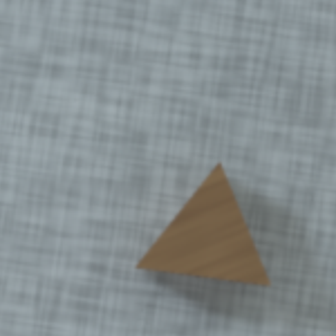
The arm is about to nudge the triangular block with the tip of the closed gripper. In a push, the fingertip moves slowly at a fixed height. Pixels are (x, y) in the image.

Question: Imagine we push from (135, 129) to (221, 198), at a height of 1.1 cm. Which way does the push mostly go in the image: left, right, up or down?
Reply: right

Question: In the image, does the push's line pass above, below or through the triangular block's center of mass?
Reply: Above it

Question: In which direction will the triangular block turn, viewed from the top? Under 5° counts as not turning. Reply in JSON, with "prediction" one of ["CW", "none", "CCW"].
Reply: {"prediction": "CW"}
